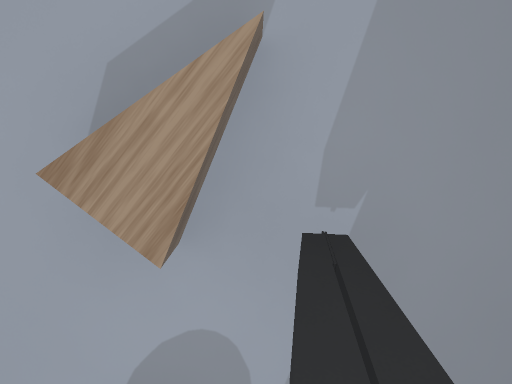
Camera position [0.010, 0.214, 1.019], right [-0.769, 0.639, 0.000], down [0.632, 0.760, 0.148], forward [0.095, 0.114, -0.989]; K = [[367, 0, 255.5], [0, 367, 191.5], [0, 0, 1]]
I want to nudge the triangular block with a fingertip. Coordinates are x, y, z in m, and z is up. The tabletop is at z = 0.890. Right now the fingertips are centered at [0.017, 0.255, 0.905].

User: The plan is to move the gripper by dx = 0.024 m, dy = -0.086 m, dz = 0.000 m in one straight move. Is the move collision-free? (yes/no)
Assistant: no

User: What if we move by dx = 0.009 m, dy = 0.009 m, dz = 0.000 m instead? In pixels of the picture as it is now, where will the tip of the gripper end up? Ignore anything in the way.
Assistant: [317, 288]

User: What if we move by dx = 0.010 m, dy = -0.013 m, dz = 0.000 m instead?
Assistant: [273, 240]
